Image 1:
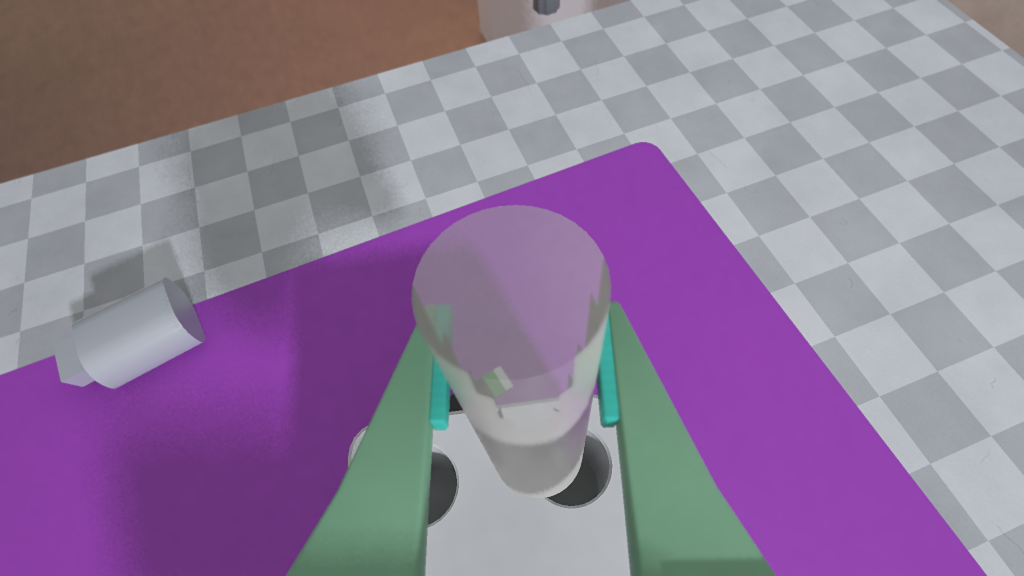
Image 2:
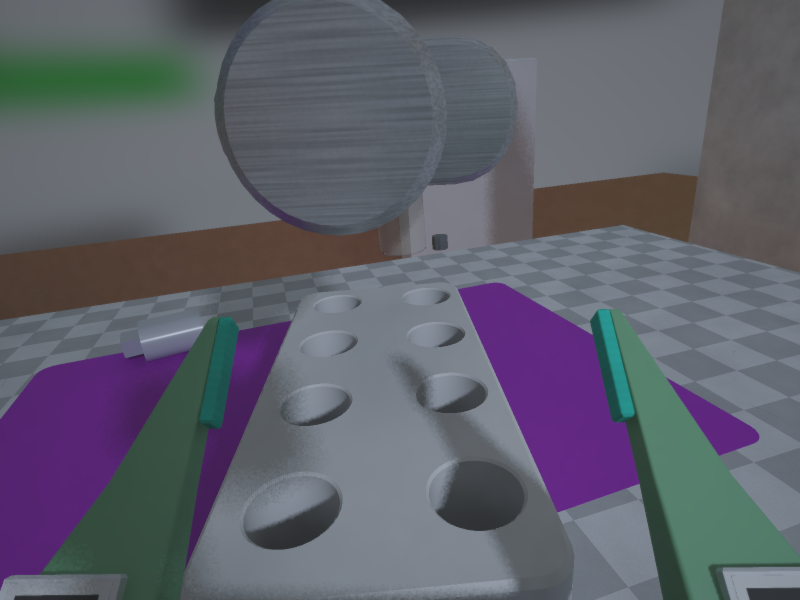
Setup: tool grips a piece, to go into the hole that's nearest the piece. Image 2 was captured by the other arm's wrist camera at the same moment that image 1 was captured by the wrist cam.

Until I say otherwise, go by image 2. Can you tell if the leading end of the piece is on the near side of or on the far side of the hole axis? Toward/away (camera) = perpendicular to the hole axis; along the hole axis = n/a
Near side

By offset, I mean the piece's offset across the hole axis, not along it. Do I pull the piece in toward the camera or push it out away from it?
Push it out away from the camera, 1 mm.
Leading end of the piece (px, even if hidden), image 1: (537, 451)
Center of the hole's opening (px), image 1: (569, 463)
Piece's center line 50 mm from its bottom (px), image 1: (528, 395)
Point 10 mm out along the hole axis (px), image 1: (571, 456)
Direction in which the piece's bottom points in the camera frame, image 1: [0.08, 0.48, 0.87]
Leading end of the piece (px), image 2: (404, 250)
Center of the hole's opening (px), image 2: (426, 296)
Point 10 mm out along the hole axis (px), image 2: (425, 279)
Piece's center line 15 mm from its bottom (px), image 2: (401, 222)
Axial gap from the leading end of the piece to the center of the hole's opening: 28 mm
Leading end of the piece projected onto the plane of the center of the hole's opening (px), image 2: (407, 298)
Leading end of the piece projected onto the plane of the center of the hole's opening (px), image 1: (538, 470)
